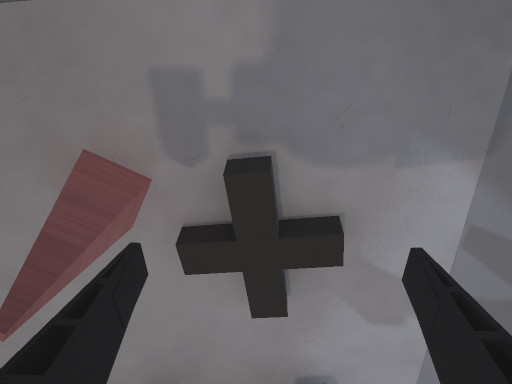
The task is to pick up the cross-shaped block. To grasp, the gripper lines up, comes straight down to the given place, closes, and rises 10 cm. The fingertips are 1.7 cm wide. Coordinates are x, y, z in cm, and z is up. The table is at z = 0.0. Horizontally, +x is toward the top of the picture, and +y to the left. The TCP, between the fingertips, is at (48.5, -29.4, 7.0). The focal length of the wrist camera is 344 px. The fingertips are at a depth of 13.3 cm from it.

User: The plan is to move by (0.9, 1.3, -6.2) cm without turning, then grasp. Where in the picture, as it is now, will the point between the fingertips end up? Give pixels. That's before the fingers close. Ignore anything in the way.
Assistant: (250, 164)

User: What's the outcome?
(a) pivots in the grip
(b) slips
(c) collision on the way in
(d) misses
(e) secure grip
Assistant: e

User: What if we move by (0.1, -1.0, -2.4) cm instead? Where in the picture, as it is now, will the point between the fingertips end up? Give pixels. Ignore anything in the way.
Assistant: (296, 222)

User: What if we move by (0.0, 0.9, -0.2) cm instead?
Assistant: (249, 257)
